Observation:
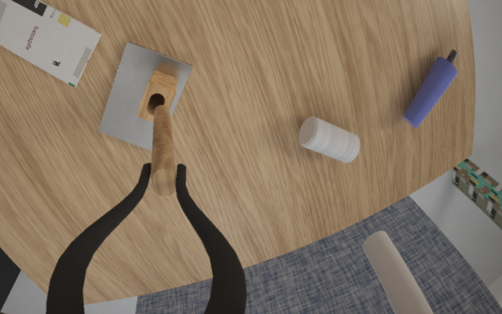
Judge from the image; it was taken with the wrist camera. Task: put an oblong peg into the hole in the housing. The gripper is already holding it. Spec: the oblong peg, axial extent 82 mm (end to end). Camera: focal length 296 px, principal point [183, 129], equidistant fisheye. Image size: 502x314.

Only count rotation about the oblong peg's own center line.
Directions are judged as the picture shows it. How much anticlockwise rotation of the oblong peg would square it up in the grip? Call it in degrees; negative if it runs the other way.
-7.7
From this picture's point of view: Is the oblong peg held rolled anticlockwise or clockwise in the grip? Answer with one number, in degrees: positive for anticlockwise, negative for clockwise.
7.7
